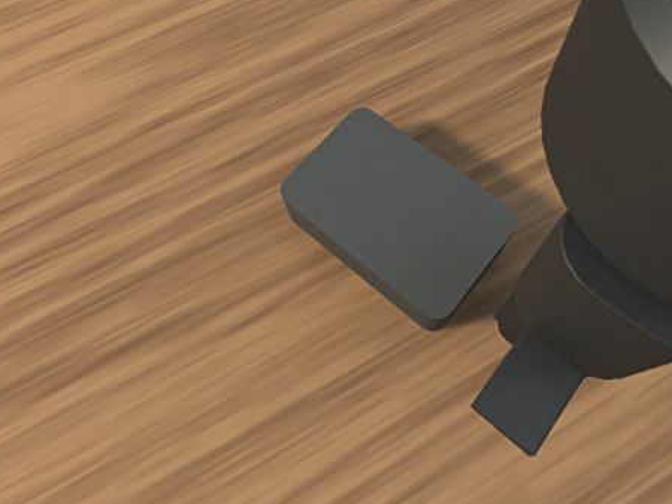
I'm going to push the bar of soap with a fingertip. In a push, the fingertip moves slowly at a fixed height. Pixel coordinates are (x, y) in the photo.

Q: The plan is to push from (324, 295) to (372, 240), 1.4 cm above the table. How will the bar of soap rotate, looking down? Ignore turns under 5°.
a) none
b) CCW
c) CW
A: a
